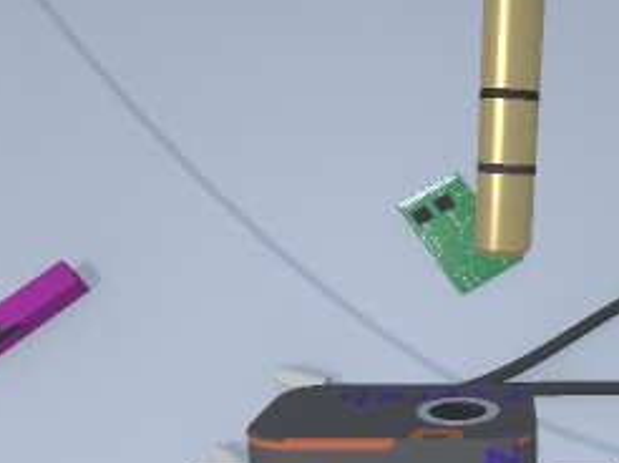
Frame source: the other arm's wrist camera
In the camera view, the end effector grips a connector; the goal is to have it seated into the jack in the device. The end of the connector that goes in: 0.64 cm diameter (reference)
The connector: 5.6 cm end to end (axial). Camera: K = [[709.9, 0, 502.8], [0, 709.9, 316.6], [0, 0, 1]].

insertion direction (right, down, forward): [0.00, 0.98, 0.20]
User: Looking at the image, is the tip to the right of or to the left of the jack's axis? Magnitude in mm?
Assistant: 5.2 mm right
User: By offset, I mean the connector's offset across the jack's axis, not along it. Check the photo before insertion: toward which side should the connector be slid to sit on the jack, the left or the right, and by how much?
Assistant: The left, 5.2 mm
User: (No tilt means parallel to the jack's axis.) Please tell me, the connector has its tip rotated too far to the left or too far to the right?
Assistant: Too far to the left.
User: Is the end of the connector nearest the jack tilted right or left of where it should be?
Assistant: left
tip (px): (502, 255)
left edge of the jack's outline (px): (428, 410)
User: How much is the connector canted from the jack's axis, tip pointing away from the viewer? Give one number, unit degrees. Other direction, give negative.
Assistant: 2
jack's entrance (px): (458, 410)
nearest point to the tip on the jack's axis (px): (455, 253)
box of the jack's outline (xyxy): [428, 401, 487, 420]
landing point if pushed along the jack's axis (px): (502, 414)
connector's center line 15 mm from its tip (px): (508, 115)
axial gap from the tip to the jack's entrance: 18.7 mm
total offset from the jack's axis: 5.5 mm
